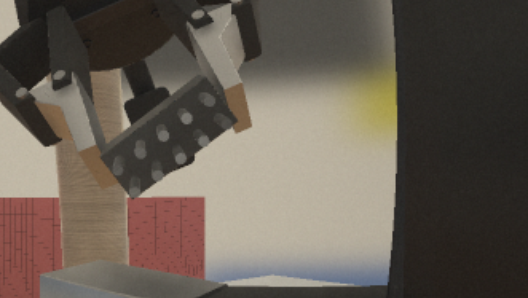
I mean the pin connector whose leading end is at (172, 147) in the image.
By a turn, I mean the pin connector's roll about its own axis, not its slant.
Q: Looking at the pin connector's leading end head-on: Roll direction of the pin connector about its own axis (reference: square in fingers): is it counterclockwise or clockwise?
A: Counterclockwise

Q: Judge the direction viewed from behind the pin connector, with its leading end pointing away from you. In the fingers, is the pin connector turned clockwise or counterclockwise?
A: Clockwise

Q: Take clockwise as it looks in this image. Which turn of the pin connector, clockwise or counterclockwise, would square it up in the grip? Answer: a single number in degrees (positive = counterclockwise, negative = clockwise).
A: -14

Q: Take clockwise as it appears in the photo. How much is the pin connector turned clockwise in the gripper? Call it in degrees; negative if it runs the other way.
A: -14
